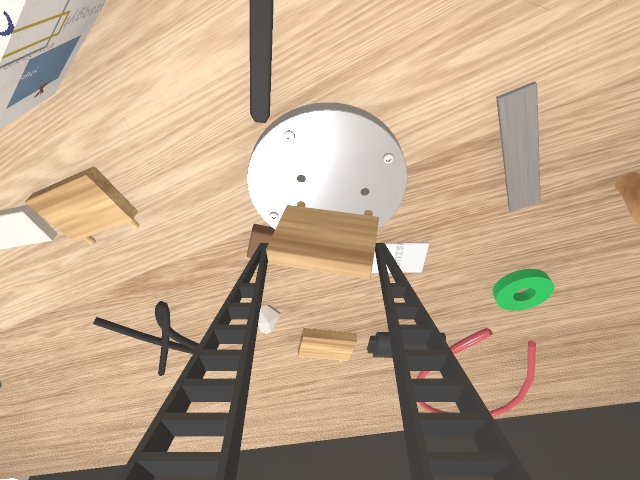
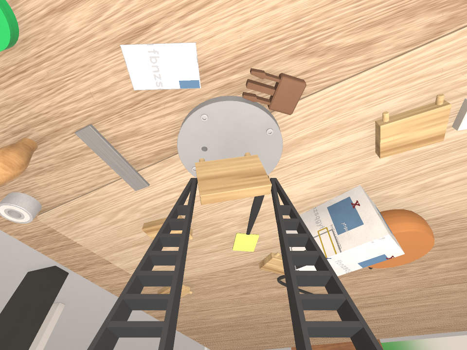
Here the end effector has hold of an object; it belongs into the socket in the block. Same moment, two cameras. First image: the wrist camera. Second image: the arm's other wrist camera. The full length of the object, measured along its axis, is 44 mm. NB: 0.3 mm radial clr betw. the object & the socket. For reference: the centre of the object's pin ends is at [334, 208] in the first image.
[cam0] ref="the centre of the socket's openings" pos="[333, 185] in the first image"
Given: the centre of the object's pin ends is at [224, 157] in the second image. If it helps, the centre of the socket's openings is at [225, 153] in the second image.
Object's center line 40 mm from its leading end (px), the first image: [319, 258]
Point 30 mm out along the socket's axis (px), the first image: [335, 218]
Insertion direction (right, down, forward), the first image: [0.00, -0.68, 0.73]
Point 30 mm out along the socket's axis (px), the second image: [225, 175]
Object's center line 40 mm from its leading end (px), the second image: [235, 190]
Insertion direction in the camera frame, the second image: [0.00, -0.67, 0.75]
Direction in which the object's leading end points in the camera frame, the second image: [-0.21, -0.65, 0.73]
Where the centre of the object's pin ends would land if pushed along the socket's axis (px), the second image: [225, 147]
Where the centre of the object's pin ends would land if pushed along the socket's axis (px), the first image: [334, 194]

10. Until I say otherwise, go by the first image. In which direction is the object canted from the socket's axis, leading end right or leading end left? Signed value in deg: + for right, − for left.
11.9

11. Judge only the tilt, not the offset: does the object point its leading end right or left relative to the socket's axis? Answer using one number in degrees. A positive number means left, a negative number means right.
-11.9

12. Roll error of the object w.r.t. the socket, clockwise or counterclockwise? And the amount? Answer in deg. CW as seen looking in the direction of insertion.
Counterclockwise, 13.7°

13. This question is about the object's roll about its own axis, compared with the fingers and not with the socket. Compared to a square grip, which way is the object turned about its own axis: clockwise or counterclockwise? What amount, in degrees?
0.0°

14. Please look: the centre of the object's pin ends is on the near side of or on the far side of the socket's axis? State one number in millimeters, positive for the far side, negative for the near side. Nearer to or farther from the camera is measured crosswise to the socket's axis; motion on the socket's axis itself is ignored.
6.1

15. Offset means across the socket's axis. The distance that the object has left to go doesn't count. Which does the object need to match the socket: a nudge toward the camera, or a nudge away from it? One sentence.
It needs a nudge toward the camera.

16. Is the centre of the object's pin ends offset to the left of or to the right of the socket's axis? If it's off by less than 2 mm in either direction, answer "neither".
neither
